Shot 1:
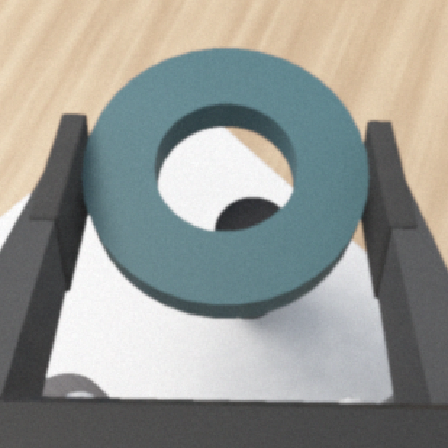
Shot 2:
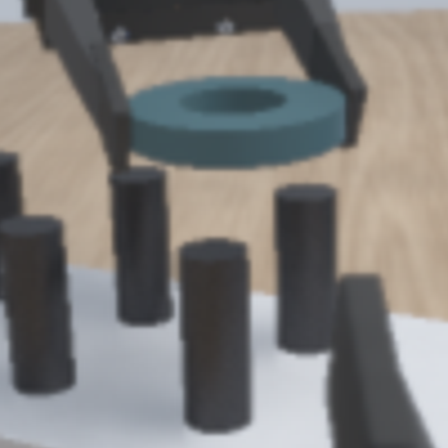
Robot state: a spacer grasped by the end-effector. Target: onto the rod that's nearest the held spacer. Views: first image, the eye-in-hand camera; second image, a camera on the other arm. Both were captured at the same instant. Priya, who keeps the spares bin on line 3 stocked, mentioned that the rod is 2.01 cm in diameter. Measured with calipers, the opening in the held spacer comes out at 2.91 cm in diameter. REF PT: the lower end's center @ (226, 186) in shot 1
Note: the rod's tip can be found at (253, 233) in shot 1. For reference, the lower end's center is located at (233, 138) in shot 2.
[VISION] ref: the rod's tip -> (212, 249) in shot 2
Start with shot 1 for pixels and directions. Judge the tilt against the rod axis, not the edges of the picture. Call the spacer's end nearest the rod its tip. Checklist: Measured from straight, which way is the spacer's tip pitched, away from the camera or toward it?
The tip is pitched 2° toward the camera.

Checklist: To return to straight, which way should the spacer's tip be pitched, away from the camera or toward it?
The tip should be pitched 2° away from the camera.

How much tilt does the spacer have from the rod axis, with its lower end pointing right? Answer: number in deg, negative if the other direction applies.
0

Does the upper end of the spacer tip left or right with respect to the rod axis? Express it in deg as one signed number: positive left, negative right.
0
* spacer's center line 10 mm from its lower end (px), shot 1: (226, 165)
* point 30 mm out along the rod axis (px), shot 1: (257, 187)
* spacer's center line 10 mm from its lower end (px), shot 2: (233, 101)
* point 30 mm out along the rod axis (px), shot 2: (209, 141)
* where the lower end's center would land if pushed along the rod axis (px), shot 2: (236, 246)
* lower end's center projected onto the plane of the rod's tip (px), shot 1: (226, 232)

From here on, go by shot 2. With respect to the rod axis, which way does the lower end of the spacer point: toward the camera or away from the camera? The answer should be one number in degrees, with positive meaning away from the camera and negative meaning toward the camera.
2

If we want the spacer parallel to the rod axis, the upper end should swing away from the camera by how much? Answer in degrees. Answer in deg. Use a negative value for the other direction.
2

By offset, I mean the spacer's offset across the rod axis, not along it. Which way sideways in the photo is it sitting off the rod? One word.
right

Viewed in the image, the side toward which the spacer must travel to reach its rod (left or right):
Left

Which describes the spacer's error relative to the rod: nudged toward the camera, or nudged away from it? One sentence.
It's nudged away from the camera.
